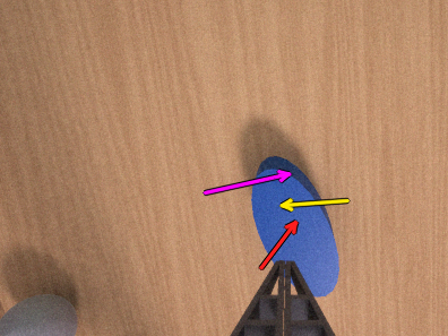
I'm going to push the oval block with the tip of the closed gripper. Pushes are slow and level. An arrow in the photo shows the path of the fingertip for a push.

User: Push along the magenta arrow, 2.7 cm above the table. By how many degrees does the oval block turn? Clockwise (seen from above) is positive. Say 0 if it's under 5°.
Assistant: 26

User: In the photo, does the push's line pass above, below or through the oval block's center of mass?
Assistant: Above it

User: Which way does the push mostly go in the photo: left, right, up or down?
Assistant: right

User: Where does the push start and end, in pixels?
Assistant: From [205, 192] to [288, 174]
